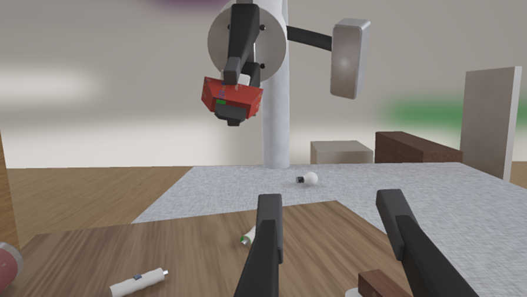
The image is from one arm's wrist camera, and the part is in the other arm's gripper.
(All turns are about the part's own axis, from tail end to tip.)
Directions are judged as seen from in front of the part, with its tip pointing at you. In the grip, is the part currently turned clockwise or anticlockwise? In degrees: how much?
clockwise, 14.0°
